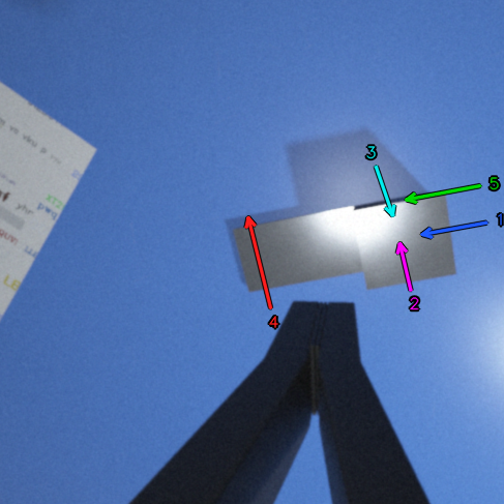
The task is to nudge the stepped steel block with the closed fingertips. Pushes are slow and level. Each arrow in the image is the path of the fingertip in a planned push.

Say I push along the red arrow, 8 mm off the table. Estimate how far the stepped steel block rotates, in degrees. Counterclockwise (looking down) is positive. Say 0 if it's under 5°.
-32

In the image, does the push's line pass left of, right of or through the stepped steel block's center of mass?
Left of it

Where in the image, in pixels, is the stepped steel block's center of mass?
(377, 239)

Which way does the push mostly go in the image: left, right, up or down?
up
